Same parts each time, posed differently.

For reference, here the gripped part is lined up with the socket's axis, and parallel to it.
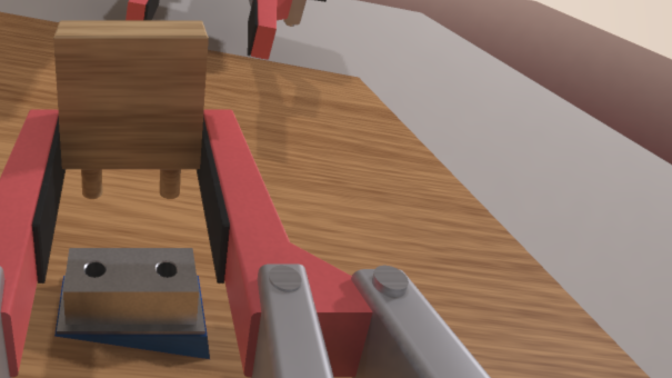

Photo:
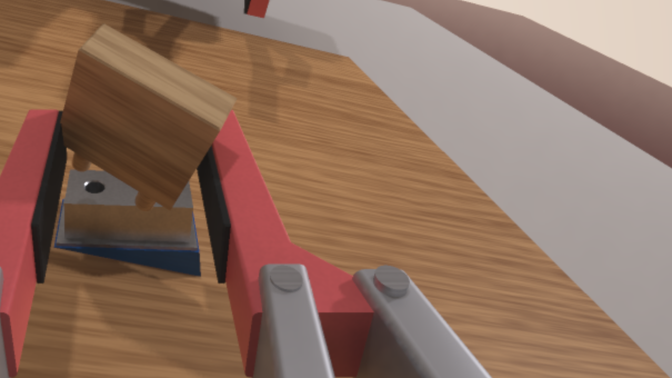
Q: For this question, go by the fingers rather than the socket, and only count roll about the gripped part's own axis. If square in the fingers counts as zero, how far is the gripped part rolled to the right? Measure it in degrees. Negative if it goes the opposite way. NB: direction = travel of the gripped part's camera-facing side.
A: -28

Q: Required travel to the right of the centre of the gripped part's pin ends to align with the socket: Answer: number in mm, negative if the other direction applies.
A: 5

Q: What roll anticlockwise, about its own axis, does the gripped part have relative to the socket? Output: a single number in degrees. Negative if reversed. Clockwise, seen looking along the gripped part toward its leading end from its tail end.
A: -25

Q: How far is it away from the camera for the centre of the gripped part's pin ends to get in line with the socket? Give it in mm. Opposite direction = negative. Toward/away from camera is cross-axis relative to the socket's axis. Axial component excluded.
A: 9

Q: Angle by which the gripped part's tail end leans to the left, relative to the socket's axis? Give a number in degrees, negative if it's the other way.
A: -12

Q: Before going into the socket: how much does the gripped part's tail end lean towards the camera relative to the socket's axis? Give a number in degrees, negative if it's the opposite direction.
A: 23

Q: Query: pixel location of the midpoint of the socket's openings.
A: x=129, y=187

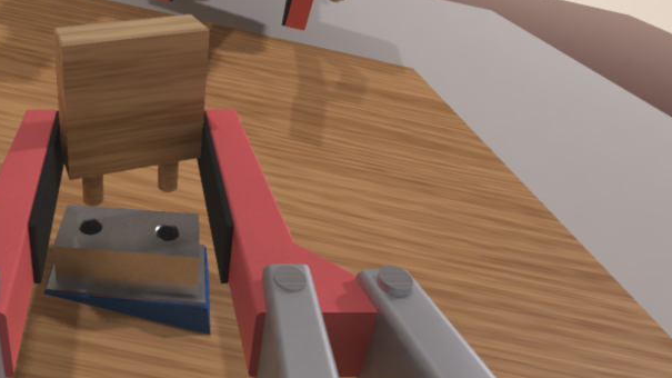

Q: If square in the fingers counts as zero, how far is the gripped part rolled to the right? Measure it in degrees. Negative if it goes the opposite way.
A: 16

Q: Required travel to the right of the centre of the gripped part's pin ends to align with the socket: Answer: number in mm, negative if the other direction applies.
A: -1

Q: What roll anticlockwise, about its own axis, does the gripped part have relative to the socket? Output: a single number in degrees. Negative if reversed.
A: 23

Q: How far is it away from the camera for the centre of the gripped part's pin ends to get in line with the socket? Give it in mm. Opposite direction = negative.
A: -4

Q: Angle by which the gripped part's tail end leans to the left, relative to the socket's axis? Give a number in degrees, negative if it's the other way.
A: 0

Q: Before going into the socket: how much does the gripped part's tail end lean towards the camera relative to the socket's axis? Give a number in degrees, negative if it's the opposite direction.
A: 0

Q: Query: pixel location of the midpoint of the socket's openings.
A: x=128, y=229

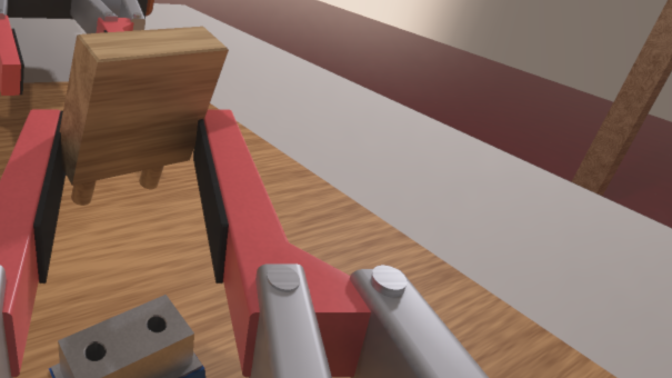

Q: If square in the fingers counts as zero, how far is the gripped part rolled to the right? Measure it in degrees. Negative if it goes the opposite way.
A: 28

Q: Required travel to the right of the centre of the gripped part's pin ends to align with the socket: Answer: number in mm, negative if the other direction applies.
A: 2

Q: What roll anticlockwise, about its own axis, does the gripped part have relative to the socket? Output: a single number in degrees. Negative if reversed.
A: 1

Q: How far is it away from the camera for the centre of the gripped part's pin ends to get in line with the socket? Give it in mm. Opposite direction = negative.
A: -6

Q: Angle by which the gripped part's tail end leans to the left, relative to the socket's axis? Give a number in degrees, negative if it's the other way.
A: -12

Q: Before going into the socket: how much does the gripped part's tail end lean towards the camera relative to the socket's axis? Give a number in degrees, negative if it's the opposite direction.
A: 7

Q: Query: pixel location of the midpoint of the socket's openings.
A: x=126, y=336

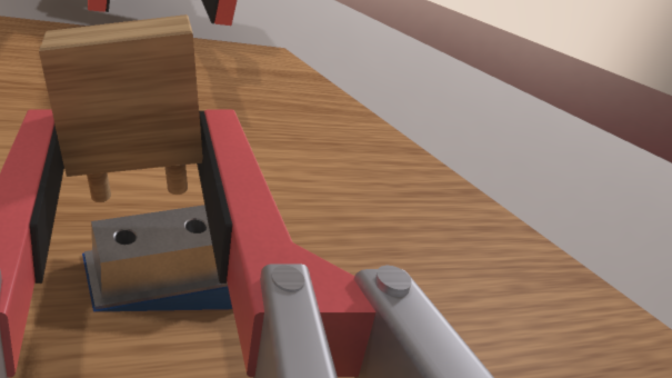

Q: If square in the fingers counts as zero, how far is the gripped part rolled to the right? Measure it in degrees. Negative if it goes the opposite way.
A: 0

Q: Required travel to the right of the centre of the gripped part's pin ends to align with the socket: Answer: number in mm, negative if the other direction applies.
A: 5

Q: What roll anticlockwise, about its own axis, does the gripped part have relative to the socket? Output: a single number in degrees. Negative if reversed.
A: -12

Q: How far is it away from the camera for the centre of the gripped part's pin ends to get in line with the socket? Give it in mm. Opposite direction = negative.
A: 2

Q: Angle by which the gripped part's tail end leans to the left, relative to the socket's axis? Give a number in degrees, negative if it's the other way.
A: 7

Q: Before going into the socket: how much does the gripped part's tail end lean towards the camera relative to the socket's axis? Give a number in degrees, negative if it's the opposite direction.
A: 2

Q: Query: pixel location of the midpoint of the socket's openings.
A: x=161, y=231

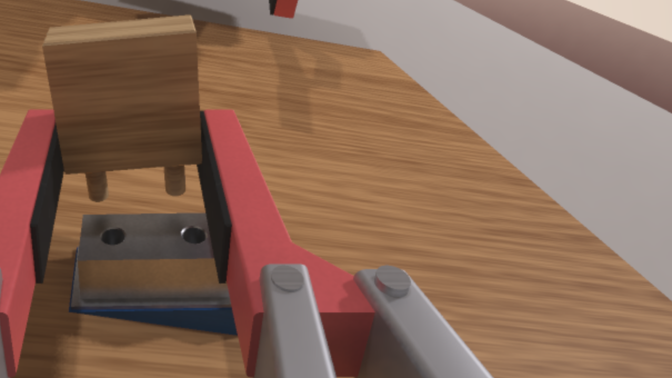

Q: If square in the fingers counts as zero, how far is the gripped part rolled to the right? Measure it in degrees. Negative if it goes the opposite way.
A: 0

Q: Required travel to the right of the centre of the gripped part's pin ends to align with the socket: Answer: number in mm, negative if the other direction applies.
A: 4

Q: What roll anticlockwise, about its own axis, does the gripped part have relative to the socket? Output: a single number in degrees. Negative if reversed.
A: 0

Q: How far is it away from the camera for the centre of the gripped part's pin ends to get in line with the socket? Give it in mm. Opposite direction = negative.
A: -9

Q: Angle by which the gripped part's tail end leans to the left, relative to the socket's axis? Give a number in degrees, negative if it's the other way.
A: 4

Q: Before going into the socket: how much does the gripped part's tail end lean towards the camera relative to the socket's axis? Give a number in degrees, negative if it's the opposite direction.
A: 0

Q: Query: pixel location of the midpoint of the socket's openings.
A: x=153, y=235
